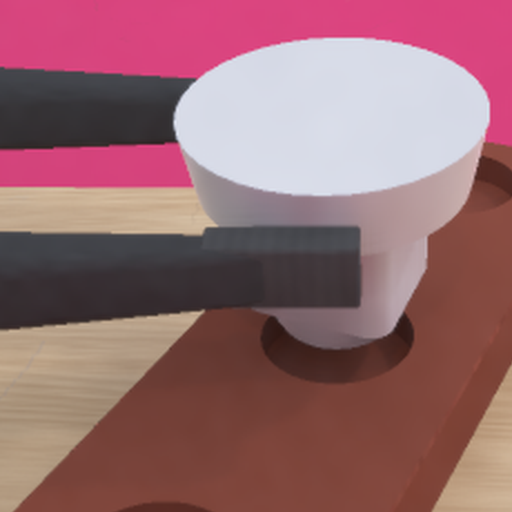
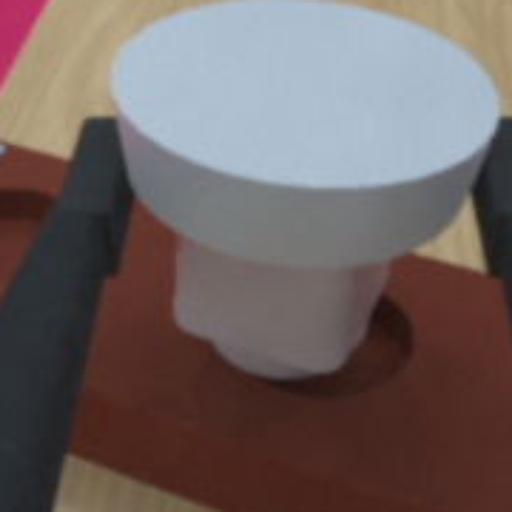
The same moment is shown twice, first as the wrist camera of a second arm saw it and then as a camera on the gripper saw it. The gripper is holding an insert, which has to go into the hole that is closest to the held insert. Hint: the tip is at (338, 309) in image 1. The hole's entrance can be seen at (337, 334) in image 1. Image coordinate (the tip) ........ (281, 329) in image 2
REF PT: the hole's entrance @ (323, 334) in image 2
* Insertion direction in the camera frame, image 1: [0.05, 0.84, 0.54]
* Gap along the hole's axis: 1.0 mm
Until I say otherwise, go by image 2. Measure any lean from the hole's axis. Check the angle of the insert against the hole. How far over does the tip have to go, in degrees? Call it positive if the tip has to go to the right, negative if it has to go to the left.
+4°
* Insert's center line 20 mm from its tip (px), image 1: (335, 232)
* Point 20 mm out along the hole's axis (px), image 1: (334, 253)
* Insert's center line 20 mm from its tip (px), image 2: (290, 235)
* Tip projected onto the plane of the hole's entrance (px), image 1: (338, 313)
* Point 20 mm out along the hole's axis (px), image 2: (327, 240)
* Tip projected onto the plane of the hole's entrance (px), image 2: (281, 333)
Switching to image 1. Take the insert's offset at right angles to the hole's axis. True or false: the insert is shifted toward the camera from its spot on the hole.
False
